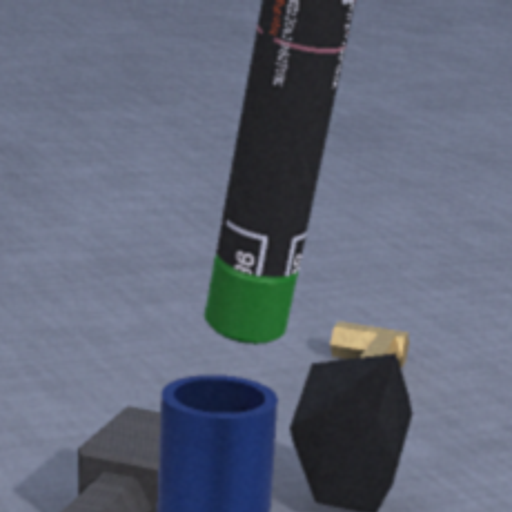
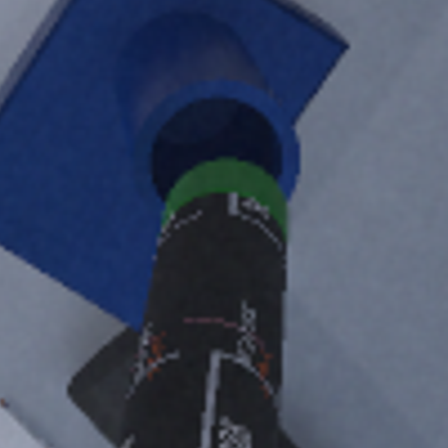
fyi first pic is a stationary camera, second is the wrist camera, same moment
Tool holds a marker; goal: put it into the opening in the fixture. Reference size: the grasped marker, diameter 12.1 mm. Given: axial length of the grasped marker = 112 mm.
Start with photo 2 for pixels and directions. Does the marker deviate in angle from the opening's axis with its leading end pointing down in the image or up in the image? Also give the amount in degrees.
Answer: up, 6°
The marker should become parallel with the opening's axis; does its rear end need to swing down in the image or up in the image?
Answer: up
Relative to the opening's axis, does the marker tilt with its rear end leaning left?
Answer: yes
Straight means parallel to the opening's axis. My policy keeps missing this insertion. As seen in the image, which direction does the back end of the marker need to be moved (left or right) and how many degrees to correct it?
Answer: Right, 7 degrees
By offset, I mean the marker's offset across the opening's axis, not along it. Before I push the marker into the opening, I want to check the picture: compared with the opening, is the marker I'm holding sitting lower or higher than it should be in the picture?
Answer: lower
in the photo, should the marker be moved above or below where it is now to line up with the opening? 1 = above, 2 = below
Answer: 1
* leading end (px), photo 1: x=244, y=328
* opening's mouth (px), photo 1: x=219, y=395
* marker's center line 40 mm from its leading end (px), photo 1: x=296, y=62
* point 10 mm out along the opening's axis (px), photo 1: x=222, y=331
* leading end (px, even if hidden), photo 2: x=226, y=214
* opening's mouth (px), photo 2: x=216, y=162
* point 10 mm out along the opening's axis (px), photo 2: x=224, y=182
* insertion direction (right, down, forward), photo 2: [0.09, -0.28, 0.96]
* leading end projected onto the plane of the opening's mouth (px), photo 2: x=218, y=192
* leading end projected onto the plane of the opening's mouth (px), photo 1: x=240, y=395
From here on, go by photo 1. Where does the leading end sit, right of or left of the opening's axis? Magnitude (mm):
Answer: right, 3.1 mm
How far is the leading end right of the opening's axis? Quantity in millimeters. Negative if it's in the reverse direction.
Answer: 3.1
